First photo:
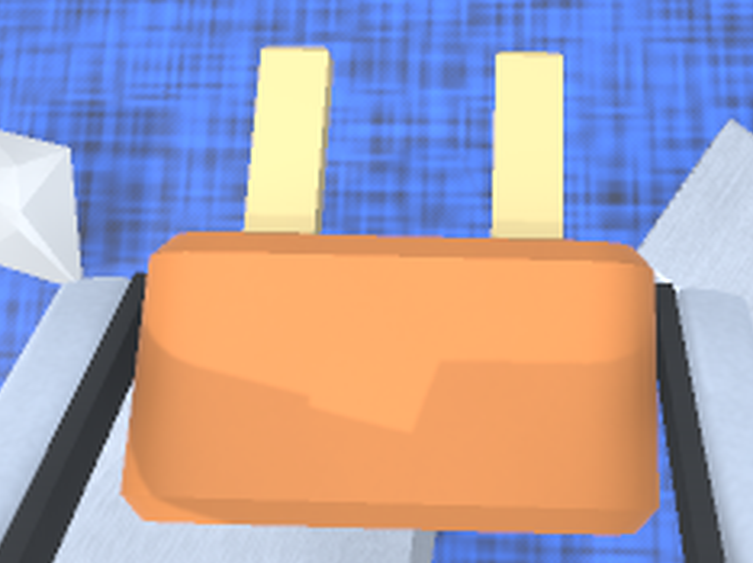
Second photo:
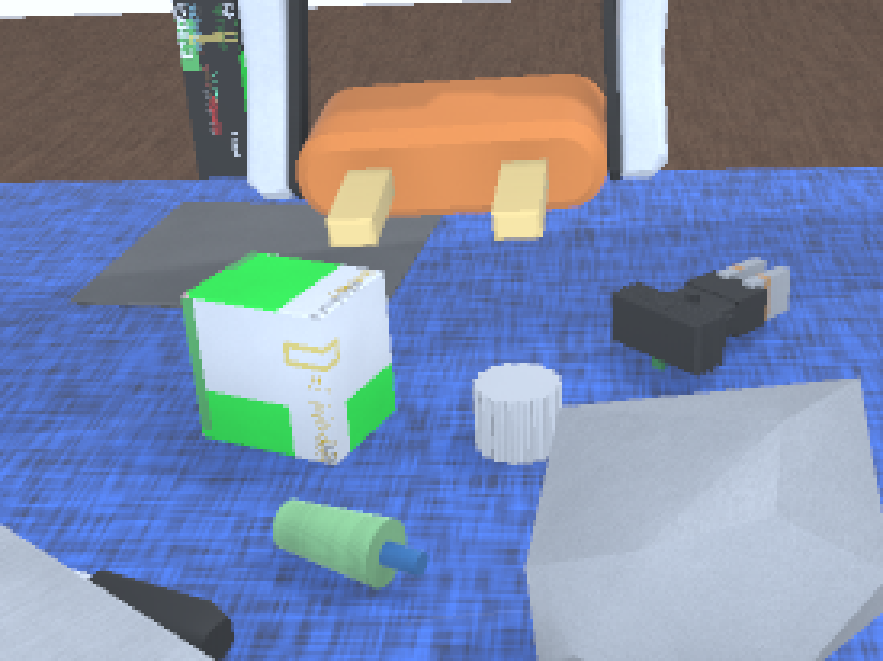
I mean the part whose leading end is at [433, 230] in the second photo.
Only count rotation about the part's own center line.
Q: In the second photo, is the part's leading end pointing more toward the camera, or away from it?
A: toward
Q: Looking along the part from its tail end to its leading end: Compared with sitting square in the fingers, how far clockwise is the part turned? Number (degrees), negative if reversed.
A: 0
